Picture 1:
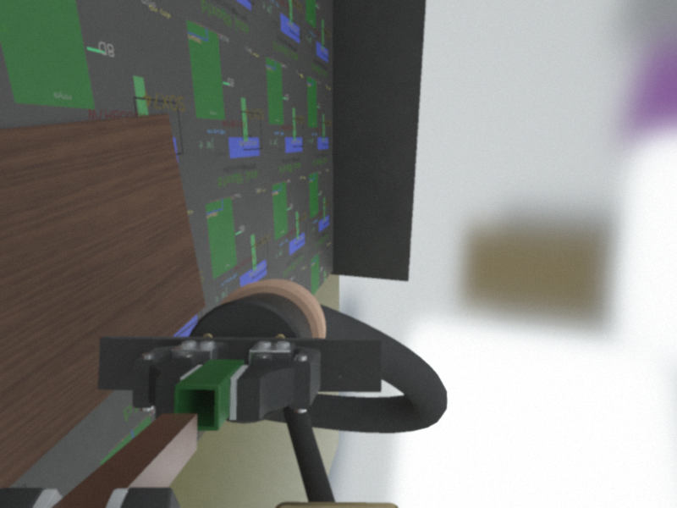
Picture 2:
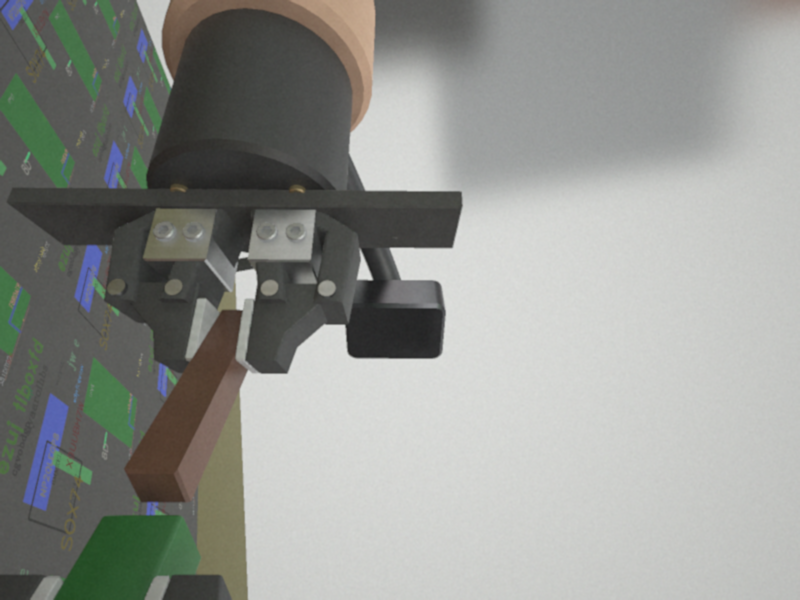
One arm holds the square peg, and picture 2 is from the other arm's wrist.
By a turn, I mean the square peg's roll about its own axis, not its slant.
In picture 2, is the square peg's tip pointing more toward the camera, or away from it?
toward
